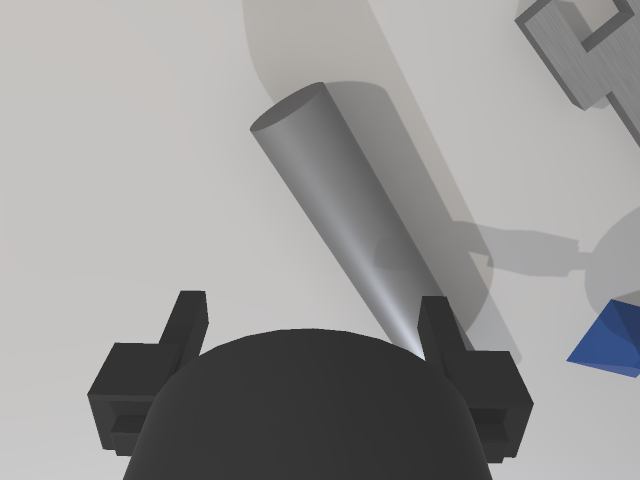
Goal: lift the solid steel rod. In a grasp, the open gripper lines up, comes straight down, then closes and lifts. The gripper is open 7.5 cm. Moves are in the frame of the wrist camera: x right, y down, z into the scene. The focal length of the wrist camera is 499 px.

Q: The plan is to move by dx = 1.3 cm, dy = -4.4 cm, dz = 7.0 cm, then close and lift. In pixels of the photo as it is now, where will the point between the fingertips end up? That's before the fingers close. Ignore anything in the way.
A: [342, 200]

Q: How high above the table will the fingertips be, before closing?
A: 2.3 cm

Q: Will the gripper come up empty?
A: Yes

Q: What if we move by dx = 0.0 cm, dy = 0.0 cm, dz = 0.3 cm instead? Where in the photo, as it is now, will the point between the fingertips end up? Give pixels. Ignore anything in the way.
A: [313, 306]

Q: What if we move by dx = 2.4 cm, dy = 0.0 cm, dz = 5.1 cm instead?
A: [367, 292]
